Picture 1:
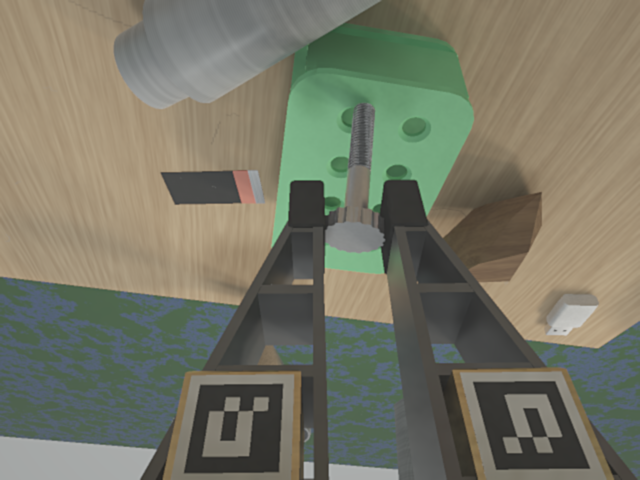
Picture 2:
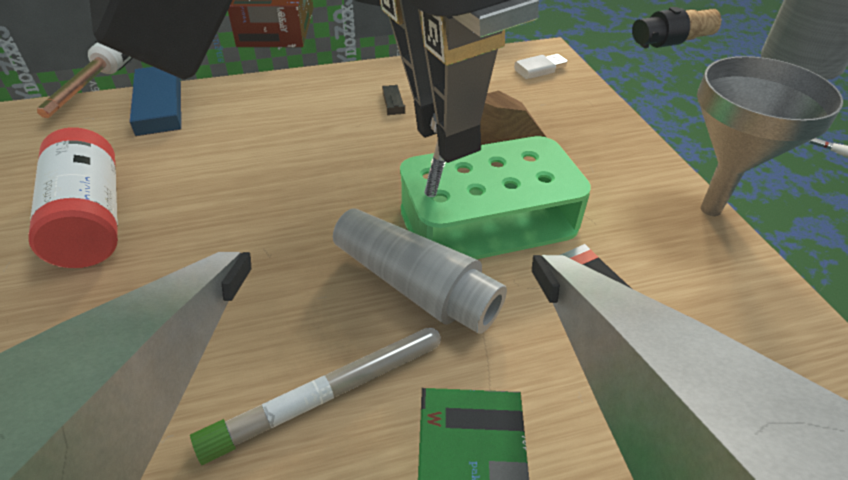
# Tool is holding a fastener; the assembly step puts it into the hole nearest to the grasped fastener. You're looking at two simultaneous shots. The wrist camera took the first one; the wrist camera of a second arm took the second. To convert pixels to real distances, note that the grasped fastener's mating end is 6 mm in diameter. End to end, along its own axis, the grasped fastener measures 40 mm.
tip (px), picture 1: x=364, y=110
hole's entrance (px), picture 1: x=353, y=120
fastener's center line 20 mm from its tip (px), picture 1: x=359, y=168
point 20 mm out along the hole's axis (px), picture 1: x=353, y=169
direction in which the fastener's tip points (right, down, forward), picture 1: [0.11, -0.87, 0.49]
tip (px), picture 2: x=430, y=193
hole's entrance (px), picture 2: x=440, y=195
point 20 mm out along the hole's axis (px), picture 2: x=442, y=160
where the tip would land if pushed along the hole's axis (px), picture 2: x=430, y=194
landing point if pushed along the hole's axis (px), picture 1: x=364, y=108
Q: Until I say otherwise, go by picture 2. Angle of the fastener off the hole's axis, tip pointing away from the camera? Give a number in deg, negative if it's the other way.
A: -0.6
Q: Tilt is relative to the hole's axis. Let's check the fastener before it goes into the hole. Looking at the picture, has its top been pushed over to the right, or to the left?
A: Right
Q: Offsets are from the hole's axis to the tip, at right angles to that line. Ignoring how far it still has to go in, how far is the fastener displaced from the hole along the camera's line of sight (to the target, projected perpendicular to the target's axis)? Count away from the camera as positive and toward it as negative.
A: +0.7 mm
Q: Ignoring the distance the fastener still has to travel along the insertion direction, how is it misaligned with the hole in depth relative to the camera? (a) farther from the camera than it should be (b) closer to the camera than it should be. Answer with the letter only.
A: a
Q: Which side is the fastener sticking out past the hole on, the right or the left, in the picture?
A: left
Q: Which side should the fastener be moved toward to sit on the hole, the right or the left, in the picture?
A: right
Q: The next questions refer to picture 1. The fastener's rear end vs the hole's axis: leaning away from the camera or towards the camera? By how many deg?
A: 8.8 deg away
